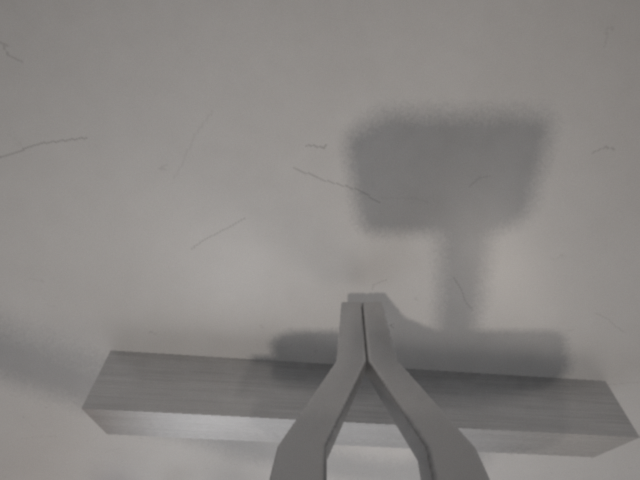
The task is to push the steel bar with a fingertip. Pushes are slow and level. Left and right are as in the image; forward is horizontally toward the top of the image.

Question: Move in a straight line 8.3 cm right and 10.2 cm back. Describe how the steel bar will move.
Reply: It slides, and turns clockwise by about 20° (seen from above).

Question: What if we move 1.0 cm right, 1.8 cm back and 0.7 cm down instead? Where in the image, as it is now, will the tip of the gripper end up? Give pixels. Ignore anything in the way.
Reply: (381, 323)

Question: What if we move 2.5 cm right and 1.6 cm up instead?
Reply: (447, 356)

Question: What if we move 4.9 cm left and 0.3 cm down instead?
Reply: (215, 302)

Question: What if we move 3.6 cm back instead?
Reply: (353, 362)

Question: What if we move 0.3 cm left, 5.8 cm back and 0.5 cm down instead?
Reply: (342, 375)
